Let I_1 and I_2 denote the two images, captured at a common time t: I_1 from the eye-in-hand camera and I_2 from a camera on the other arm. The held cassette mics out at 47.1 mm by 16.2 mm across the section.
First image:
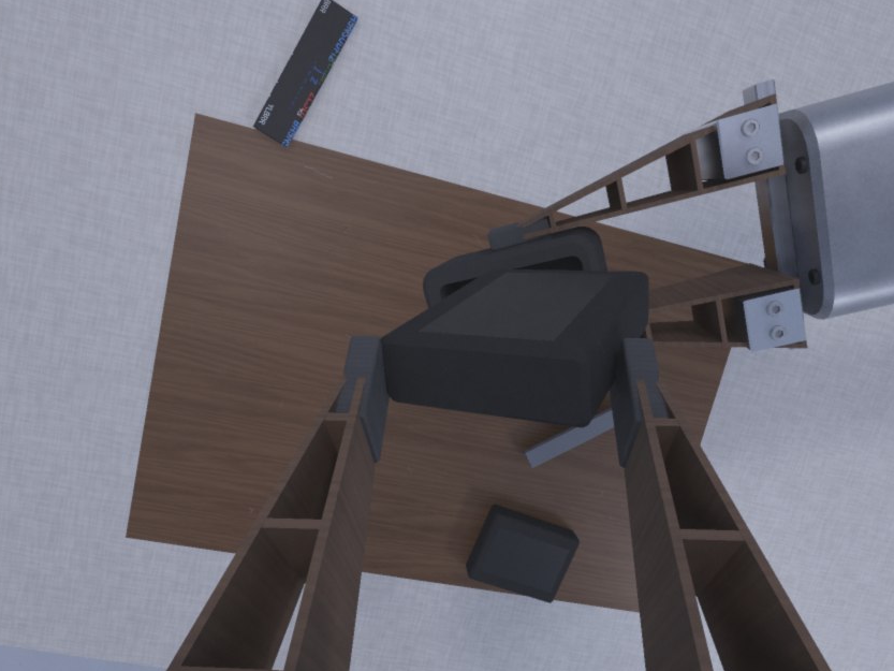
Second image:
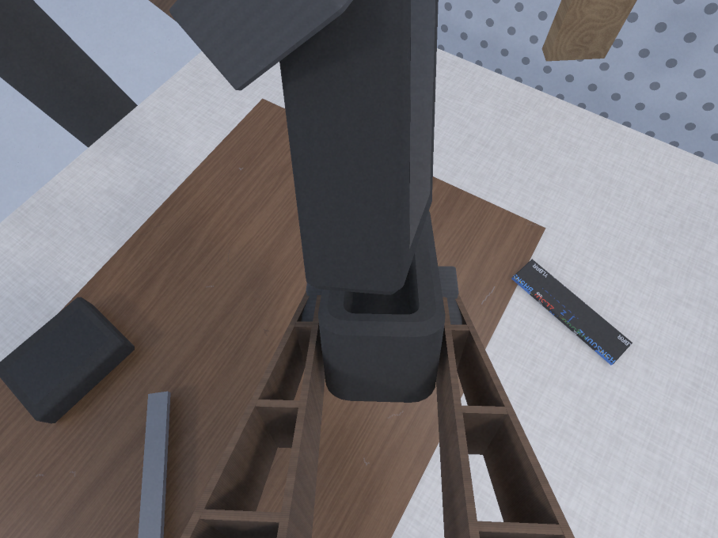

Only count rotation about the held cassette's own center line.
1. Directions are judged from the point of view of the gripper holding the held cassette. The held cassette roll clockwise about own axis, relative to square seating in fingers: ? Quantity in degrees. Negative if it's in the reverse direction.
-6
